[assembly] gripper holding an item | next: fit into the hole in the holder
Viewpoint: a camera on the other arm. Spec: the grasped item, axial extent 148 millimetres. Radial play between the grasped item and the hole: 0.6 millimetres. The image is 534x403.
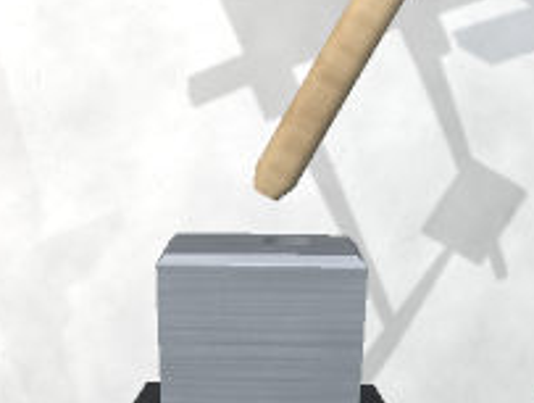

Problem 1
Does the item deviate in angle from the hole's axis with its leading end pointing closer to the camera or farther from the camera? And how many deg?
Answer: 1° farther

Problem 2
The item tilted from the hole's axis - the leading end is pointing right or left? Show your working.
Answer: Leading end at (265, 194)
30 mm back along its center line: (339, 64)
If it were straight, that would be at (267, 45)
The difference has a component of 72.5 px right
At about 5.13 px/mm, that's 72.5 / 5.13 = 14.1 mm
Its tail end leans asin(14.1 / 30) = 28° that way, so its leading end points left
=> Left
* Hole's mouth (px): (289, 240)
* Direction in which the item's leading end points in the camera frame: [-0.48, 0.81, 0.34]
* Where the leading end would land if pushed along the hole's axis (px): (264, 235)
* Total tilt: 28°
